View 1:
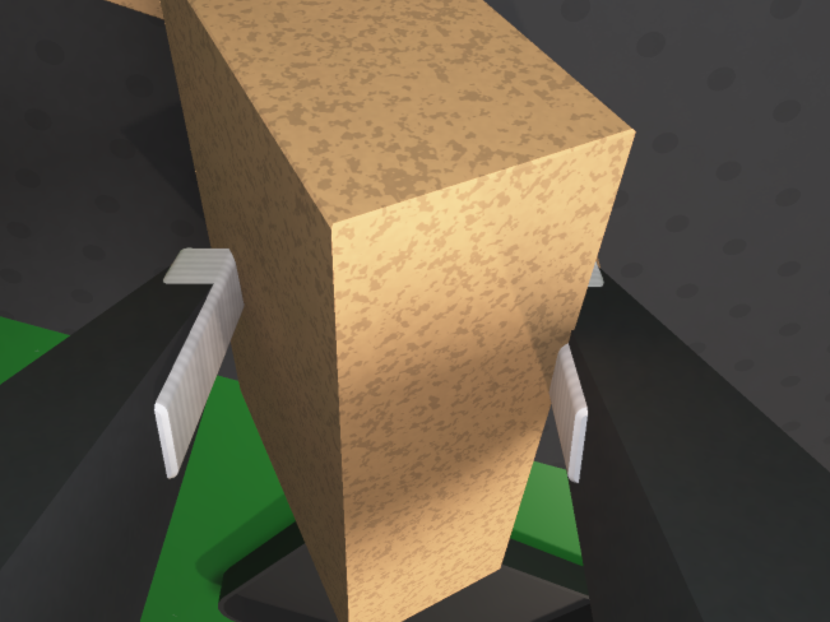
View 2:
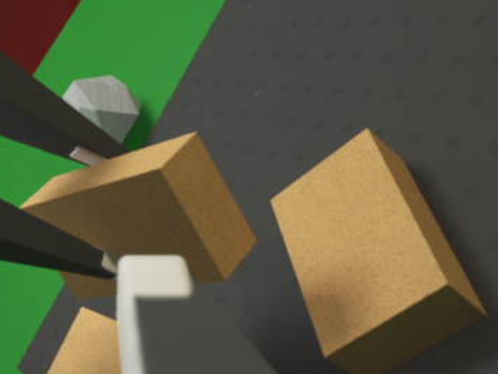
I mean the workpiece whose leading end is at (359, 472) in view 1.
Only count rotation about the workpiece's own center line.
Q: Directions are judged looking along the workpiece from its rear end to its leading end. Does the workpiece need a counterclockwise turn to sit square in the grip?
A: no

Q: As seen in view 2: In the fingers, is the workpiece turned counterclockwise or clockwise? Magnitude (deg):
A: clockwise, 28 degrees

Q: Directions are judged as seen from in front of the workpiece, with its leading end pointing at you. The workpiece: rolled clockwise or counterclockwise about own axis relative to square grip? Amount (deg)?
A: clockwise, 28 degrees
